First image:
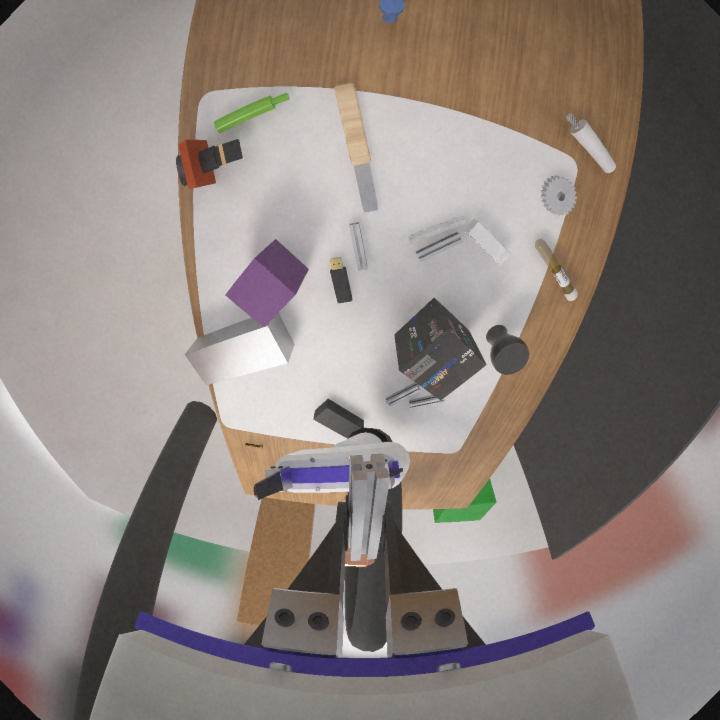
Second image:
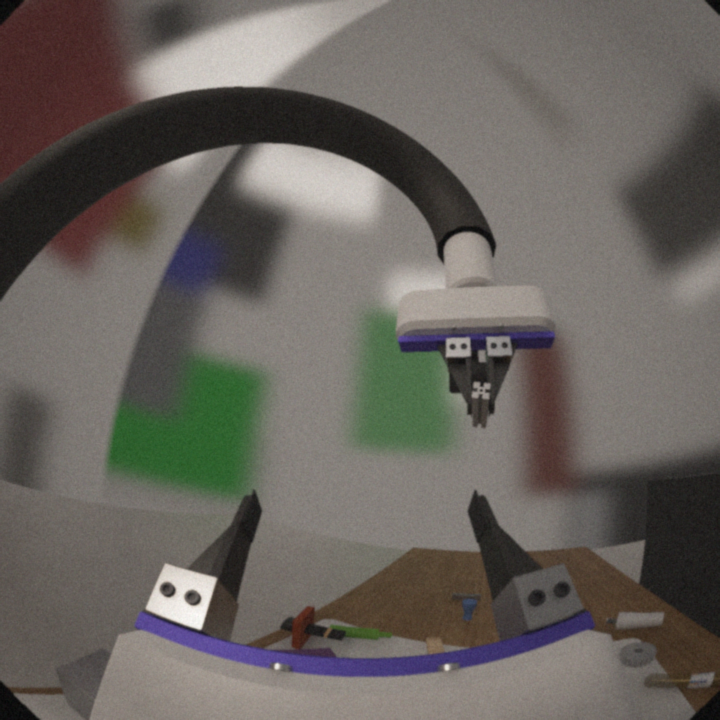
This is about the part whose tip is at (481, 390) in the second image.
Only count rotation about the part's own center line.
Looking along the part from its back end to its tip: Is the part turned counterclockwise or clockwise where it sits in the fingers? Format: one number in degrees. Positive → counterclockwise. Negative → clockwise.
9

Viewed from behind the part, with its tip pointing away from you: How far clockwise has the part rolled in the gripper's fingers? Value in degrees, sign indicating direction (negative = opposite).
-9

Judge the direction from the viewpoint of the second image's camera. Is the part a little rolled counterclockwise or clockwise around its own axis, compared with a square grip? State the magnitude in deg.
Clockwise, 9 degrees
